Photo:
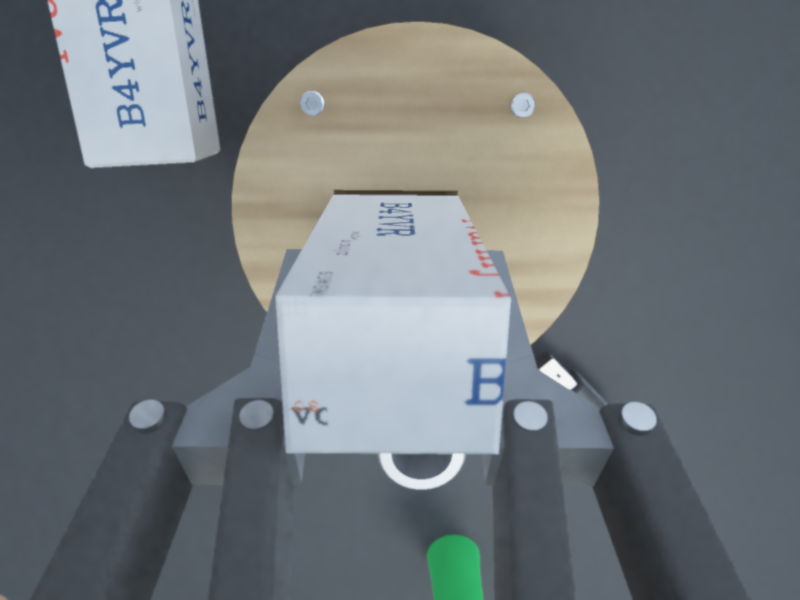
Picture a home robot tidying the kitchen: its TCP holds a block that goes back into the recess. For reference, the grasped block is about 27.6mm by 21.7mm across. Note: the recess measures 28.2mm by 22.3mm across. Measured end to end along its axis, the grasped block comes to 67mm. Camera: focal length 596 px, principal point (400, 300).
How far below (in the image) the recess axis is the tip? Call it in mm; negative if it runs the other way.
0

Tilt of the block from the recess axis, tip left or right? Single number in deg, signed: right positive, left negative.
0

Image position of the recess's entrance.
(395, 238)

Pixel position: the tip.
(395, 242)

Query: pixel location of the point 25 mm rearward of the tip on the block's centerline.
(394, 276)

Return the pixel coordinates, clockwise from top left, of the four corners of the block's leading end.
(337, 198), (453, 199), (450, 284), (339, 283)

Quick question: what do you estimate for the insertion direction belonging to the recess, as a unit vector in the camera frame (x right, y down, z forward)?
[0.00, -0.34, 0.94]

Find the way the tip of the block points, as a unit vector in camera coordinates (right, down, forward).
[0.00, -0.35, 0.94]

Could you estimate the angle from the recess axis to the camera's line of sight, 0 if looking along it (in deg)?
14

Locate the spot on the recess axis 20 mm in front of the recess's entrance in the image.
(395, 261)

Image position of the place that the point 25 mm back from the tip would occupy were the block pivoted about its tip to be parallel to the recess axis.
(395, 274)

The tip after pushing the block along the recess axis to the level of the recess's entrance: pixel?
(395, 239)

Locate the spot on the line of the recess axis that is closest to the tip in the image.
(395, 241)

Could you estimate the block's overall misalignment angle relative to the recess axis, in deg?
1
